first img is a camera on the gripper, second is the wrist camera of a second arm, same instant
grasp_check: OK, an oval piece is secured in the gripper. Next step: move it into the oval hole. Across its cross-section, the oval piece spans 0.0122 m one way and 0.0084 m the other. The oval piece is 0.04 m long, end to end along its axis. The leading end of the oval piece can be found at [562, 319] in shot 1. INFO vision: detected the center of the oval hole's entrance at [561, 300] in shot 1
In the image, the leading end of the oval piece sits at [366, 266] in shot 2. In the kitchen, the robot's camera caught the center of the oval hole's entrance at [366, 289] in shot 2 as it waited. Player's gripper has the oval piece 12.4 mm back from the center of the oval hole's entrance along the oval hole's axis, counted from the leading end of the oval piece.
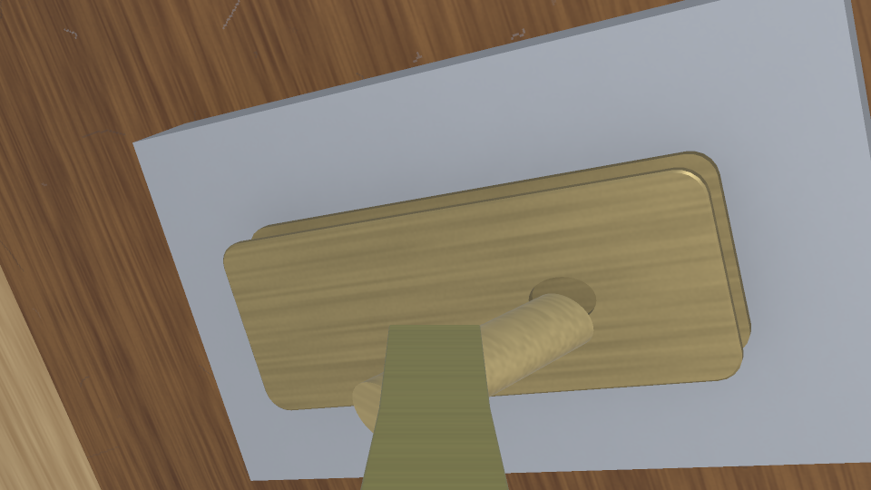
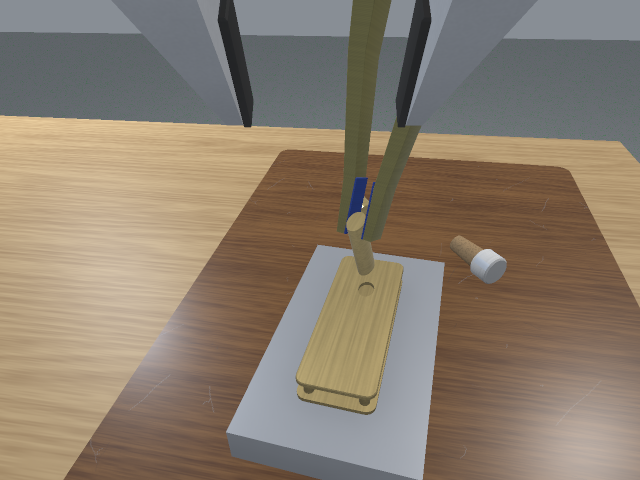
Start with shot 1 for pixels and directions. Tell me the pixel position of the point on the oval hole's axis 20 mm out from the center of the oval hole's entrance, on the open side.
[525, 348]
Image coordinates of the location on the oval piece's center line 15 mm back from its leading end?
[502, 350]
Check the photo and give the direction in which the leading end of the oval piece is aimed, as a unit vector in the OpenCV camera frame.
[0.70, -0.27, 0.66]
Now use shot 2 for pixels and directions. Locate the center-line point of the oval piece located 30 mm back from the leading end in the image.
[358, 233]
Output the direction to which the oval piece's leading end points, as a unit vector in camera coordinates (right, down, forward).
[0.19, 0.58, 0.79]
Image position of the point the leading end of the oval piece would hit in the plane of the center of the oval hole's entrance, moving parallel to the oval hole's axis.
[365, 283]
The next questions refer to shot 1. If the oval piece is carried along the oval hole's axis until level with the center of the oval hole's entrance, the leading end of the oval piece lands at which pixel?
[583, 291]
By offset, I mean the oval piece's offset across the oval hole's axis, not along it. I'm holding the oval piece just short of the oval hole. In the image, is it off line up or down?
up
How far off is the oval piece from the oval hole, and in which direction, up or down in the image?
2 mm up
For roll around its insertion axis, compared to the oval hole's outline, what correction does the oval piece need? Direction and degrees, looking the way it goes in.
Counterclockwise 17°
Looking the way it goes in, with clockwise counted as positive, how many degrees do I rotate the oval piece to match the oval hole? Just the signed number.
-17
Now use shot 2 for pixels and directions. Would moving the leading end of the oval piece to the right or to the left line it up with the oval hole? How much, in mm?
Right, 1 mm
